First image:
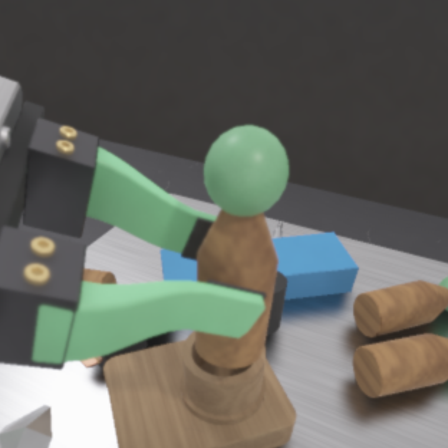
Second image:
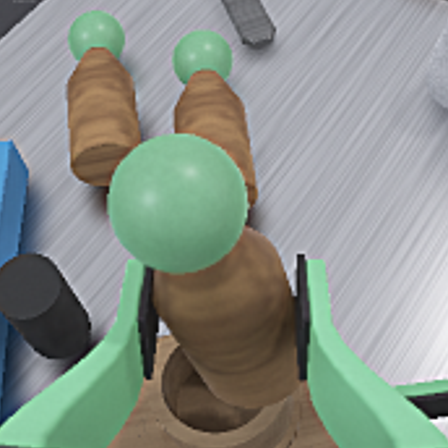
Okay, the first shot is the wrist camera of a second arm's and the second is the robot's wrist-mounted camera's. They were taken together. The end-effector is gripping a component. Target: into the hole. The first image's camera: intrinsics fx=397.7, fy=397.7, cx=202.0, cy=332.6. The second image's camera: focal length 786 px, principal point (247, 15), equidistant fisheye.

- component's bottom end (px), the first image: (229, 345)
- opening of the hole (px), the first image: (223, 350)
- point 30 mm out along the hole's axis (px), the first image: (225, 291)
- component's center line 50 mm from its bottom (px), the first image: (242, 204)
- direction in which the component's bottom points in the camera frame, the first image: [-0.03, 0.78, 0.63]
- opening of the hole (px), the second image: (216, 380)
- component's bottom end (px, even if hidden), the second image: (256, 357)
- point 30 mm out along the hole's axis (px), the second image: (195, 331)
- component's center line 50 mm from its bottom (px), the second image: (192, 232)
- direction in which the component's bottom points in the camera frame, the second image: [0.21, 0.74, 0.64]
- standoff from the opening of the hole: 15 mm
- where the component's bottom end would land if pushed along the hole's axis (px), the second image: (262, 378)
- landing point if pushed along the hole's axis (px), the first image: (227, 371)
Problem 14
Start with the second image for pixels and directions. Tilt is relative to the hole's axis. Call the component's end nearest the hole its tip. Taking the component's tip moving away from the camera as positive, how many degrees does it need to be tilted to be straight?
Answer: 5°
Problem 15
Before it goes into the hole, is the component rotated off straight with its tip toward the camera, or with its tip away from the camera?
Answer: It's rotated with its tip toward the camera.
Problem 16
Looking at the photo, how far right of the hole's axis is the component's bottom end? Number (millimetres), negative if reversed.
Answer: 10
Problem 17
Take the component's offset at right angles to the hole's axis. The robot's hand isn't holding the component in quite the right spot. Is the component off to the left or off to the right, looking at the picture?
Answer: It's off to the right.
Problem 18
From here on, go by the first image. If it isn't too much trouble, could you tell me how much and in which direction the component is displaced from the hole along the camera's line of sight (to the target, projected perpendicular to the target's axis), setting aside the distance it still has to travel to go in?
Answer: 10 mm toward the camera
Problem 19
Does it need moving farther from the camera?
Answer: Yes.
